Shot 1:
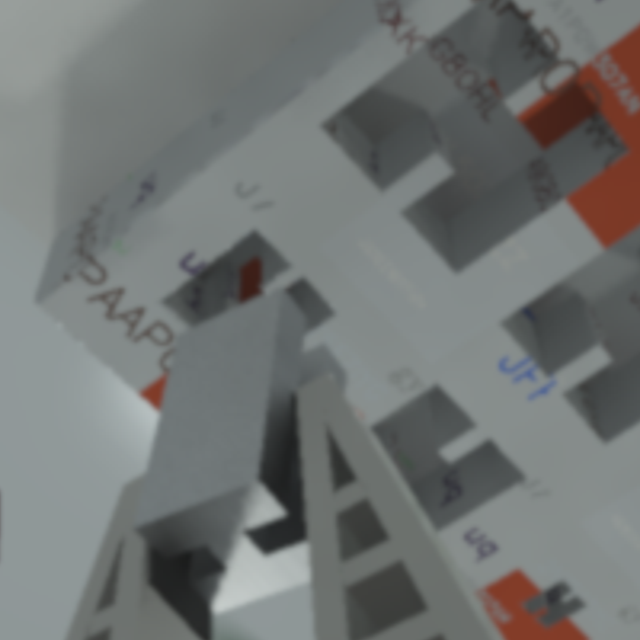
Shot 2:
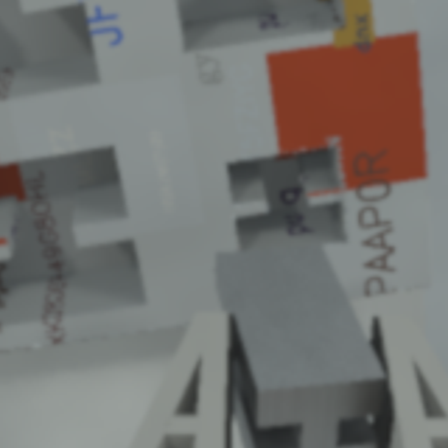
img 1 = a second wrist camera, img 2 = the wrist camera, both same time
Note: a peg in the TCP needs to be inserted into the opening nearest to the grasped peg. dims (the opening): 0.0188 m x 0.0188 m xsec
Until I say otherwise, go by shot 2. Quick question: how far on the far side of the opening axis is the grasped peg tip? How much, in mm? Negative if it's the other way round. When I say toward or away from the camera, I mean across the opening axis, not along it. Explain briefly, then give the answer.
Shot 2: leading end at (267, 295), opening at (287, 204)
Shot 1: leading end at (262, 354), opening at (249, 306)
Let g be the gap along the axis, d the offset away from shot 2's camera, and s the offset to the right in shot 2
s ≈ -6.2 mm
In shot 2 it looks 13.0 mm out along the axis: 0.48 g + 0.88 d + 0.03 s = 13.0
In shot 1 it looks 6.2 mm out along the axis: 0.54 g - 0.58 d + 0.61 s = 6.2
Solving: g = 21.8 mm, d = 3.1 mm
Final answer: 3.1

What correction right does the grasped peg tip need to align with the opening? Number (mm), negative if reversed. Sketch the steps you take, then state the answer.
Leading end at (267, 295), opening at (287, 204)
Gap along the axis ≈ 22.0 mm
Pushed straight in, it lands at (255, 226)
Its miss has a component of 36.2 px left
Scale that way ≈ 5.8 px/mm
Offset = 36.2 / 5.8 = 6.2 mm
Final answer: 6.2

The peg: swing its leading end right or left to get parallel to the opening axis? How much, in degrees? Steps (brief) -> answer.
Leading end at (267, 295)
30 mm back along its center line: (310, 411)
If it were straight, that would be at (288, 416)
The difference has a component of 22.1 px right
At about 7.56 px/mm, that's 22.1 / 7.56 = 2.9 mm
Its rear end leans asin(2.9 / 30) = 6° that way, so its leading end points left
Final answer: 6° right

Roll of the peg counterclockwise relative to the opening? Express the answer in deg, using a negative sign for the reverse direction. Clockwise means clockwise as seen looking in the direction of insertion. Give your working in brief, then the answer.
Across its leading end, its midline runs from (215, 299) to (318, 290)
Matched to the opening, that would run from (215, 305) to (318, 284)
So it's rolled about 9° clockwise
Final answer: -9
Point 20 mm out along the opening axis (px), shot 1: (245, 385)
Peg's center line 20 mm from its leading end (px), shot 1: (248, 457)
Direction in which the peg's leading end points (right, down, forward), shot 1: [0.15, -0.60, 0.78]
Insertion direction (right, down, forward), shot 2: [-0.06, -0.48, 0.87]
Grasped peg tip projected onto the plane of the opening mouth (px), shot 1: (264, 269)

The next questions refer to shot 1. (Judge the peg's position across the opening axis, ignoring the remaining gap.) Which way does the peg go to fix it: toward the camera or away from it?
Away from the camera, 6.6 mm.

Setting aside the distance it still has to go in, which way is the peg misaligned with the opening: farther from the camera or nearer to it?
Nearer
